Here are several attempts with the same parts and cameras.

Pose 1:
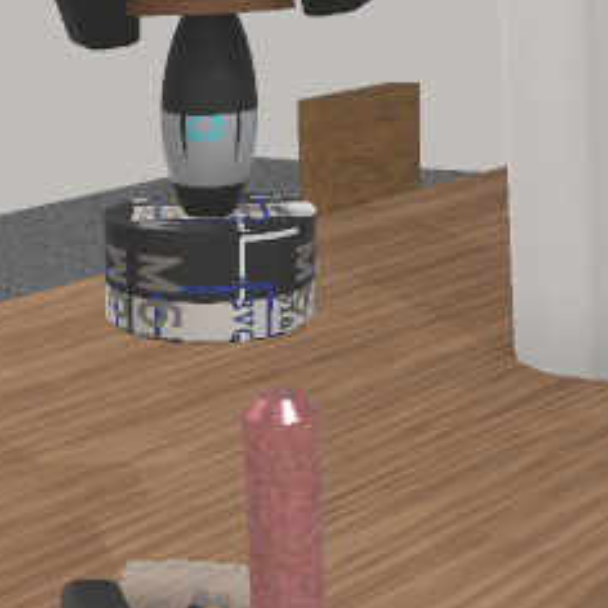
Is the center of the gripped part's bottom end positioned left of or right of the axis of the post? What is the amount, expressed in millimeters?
7.0 mm left
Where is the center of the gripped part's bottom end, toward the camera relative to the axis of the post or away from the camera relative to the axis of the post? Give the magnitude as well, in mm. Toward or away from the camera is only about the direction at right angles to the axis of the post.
8.6 mm toward
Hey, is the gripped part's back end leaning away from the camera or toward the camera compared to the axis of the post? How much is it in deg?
0°
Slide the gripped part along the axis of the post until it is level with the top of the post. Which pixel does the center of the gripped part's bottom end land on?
(214,424)
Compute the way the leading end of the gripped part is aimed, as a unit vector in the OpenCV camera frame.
[0.05, 0.94, 0.33]

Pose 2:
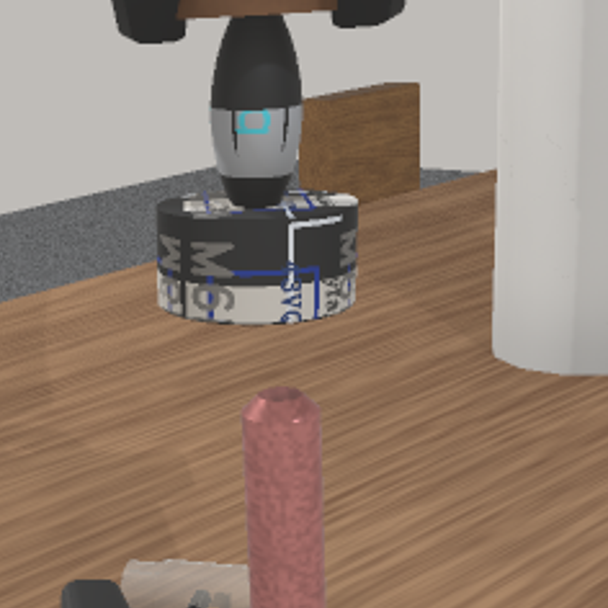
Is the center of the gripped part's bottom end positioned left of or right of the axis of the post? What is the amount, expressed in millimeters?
2.2 mm left
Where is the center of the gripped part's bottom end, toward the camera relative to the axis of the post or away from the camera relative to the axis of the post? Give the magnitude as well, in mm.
0.8 mm toward
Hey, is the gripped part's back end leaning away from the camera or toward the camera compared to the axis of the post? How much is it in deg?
2° away
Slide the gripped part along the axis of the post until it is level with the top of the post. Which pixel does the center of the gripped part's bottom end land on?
(259,397)
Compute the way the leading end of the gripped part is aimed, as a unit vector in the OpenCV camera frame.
[0.05, 0.95, 0.30]

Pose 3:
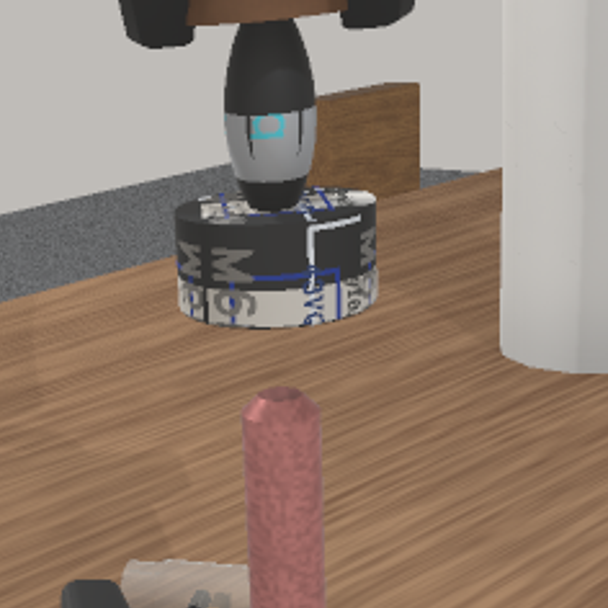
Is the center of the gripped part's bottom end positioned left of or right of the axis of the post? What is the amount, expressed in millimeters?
0.0 mm
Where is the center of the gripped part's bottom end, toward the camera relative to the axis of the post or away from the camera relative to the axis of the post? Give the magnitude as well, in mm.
0.0 mm
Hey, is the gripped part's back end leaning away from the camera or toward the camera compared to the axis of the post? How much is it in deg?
0°
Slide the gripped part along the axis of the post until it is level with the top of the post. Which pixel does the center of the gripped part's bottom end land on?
(280,393)
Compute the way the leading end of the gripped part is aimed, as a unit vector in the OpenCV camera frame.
[0.10, 0.94, 0.32]

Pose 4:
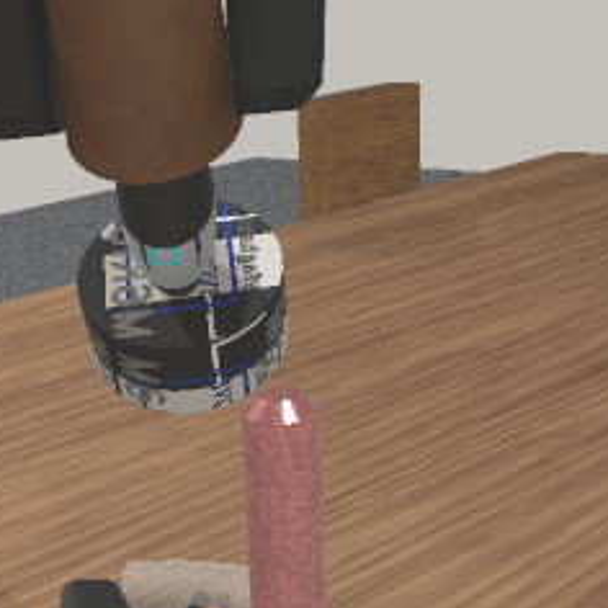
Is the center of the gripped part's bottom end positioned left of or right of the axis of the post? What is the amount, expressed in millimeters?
9.4 mm left
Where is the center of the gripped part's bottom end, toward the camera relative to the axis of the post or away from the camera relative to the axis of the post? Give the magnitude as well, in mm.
2.9 mm toward
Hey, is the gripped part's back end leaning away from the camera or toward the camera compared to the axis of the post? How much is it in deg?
33° toward
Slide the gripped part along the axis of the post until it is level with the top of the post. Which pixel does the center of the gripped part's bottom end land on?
(193,406)
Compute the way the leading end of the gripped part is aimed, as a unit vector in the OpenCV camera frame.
[0.21, 0.61, 0.76]

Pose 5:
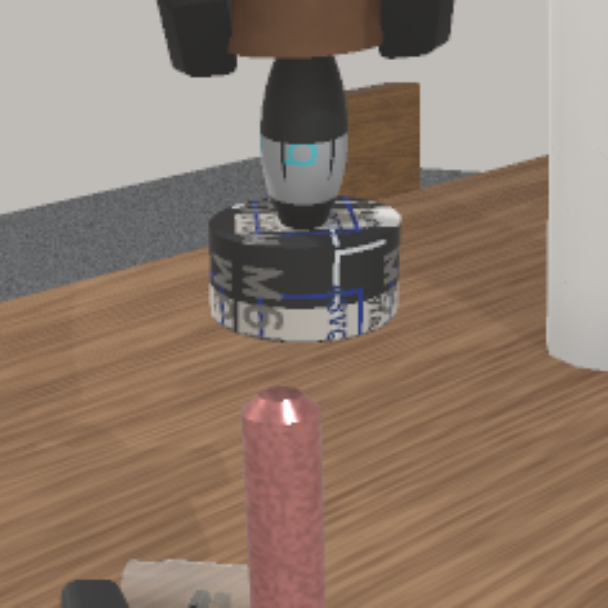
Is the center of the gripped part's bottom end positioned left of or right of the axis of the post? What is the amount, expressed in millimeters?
2.7 mm right
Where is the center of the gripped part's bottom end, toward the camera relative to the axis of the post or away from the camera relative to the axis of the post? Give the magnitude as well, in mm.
8.3 mm away
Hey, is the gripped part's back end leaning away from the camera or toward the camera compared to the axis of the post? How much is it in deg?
5° toward
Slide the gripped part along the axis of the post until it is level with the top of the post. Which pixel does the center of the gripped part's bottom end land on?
(304,369)
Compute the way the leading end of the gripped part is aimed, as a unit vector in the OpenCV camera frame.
[0.09, 0.91, 0.41]
